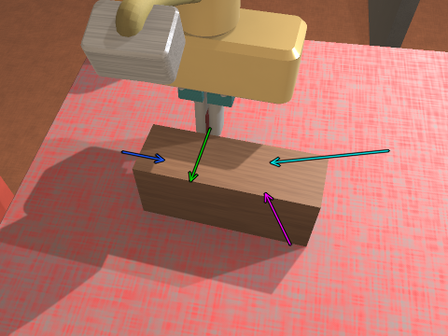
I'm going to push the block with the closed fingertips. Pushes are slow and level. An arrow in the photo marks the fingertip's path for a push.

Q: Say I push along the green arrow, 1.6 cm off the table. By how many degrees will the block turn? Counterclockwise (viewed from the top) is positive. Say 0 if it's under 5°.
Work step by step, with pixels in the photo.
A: The push goes from (210, 128) to (190, 180).
In the photo, it goes mostly down.
The center of mass is at (229, 185). Projected to the push's height, it's at (229, 194).
The push's line passes left of the center of mass.
Pushing down, left of the center of mass, turns it counterclockwise.
Answer: 20
